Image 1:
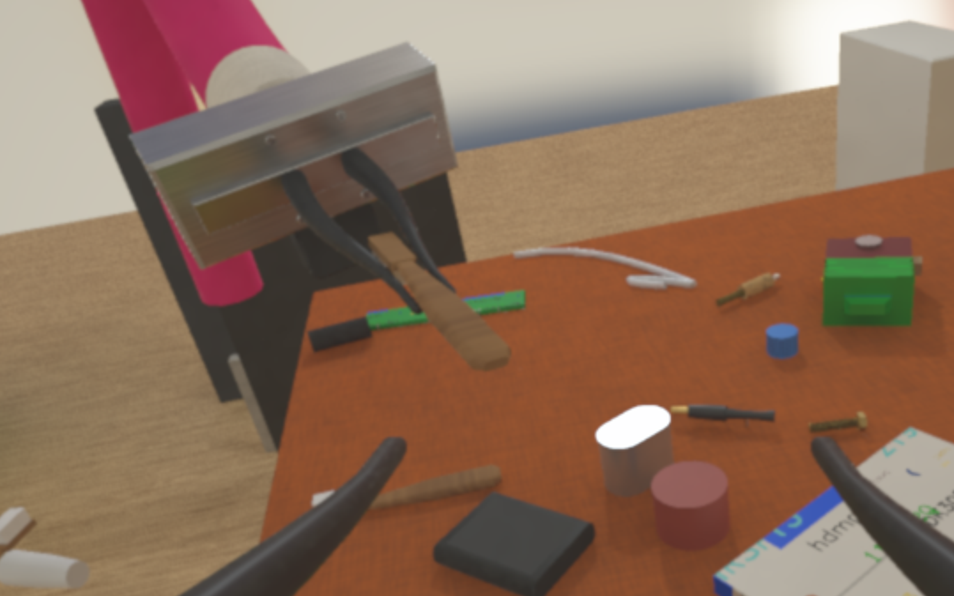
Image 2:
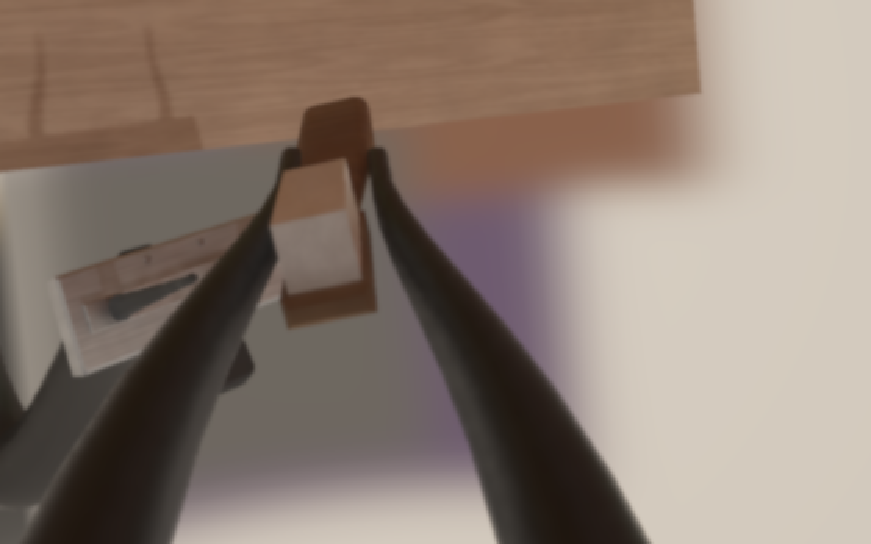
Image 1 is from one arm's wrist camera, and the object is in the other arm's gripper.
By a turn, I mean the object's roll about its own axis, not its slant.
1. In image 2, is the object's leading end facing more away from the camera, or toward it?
Away
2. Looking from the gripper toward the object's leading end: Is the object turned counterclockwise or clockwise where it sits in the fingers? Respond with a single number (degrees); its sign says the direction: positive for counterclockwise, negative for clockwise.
13
